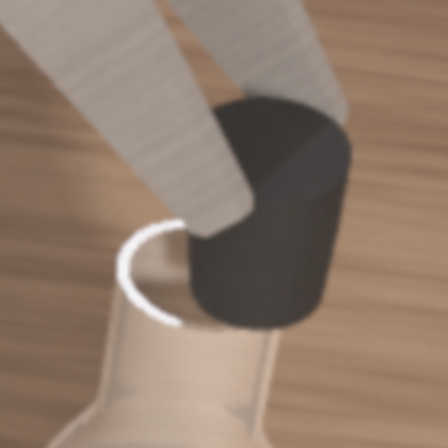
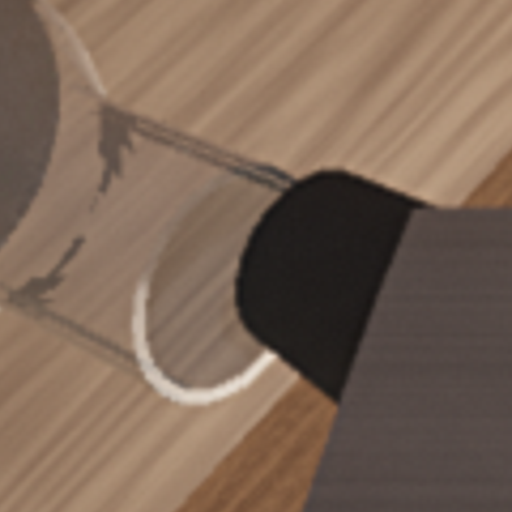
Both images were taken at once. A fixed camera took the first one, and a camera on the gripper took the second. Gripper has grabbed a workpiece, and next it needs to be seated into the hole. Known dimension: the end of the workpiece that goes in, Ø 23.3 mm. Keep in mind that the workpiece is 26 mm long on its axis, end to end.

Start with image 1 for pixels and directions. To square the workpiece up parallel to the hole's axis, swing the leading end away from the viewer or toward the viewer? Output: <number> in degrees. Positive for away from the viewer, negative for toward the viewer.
-2.5

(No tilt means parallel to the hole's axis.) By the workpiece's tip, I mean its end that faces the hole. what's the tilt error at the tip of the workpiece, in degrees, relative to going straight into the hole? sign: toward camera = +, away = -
-2.5°

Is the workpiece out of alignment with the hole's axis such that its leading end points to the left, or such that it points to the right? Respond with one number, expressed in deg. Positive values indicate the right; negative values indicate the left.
4.6

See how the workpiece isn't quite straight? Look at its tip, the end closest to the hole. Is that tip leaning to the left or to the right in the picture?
Right

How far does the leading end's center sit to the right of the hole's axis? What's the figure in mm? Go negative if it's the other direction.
8.4

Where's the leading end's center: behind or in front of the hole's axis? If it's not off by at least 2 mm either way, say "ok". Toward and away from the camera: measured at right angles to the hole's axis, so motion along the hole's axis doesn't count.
In front

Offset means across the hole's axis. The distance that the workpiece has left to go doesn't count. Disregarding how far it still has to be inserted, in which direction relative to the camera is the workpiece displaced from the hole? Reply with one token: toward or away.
toward
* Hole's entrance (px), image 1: [203, 275]
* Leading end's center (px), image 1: [256, 285]
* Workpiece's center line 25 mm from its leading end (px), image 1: [268, 156]
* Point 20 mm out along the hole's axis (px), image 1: [222, 172]
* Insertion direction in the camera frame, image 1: [-0.12, 0.66, 0.74]
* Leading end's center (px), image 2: [307, 257]
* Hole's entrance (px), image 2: [230, 284]
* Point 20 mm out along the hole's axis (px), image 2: [371, 350]
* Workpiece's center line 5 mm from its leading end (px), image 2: [339, 275]
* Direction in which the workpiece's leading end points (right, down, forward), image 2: [-0.73, -0.37, 0.57]
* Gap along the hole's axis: 2.7 mm
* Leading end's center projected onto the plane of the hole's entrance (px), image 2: [289, 249]
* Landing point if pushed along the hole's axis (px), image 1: [254, 298]

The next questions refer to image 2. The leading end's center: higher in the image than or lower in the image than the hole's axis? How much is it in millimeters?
Higher, 6.1 mm

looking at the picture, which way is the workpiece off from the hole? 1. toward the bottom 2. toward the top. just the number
2

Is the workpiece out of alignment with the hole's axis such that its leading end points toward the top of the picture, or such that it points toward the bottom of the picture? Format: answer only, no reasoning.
Up

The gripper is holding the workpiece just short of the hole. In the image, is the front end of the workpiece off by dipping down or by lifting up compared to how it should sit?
up
